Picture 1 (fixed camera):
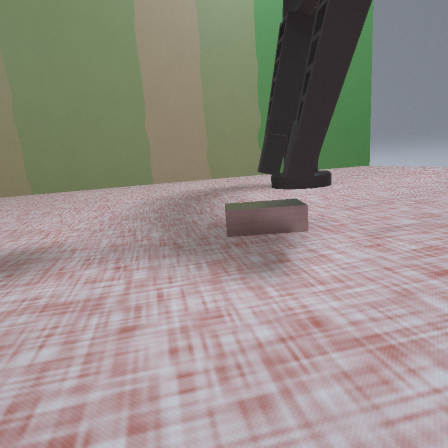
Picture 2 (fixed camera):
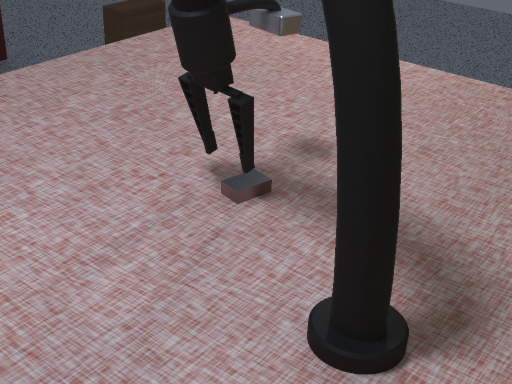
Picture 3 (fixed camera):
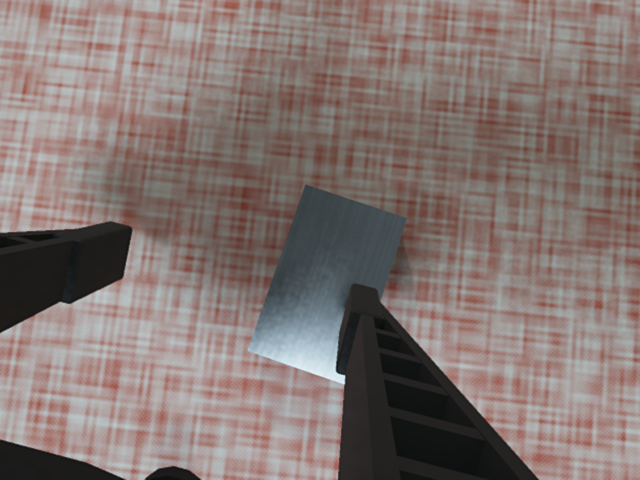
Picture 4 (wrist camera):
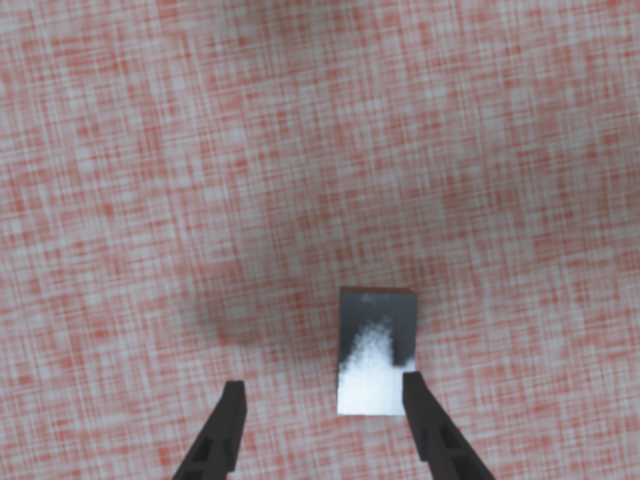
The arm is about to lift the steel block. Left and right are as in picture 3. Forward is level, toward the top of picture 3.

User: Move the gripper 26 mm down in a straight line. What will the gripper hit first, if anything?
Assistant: The steel block
